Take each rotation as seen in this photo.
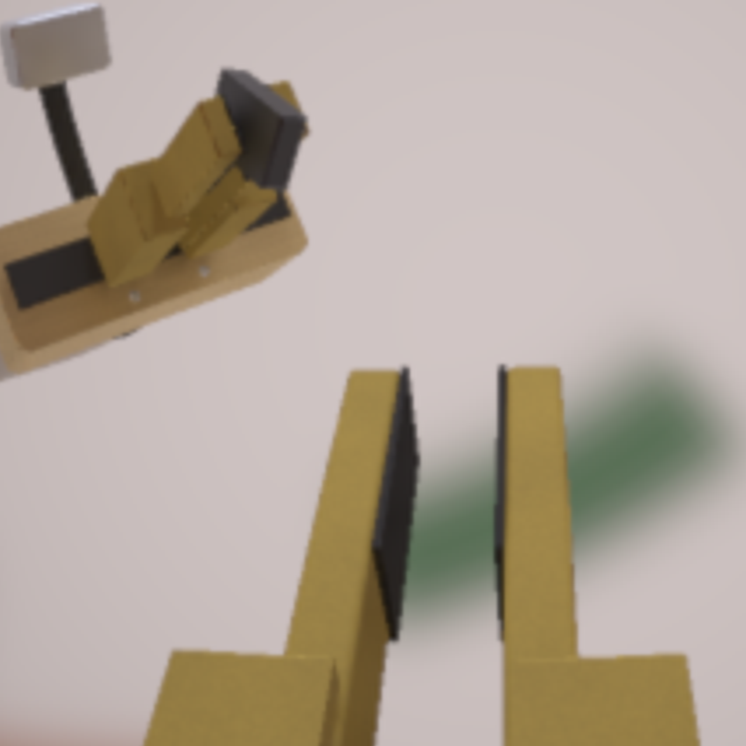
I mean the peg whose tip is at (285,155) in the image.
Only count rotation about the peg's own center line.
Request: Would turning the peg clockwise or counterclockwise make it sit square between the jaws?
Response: Counterclockwise

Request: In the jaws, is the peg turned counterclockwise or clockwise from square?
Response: Clockwise
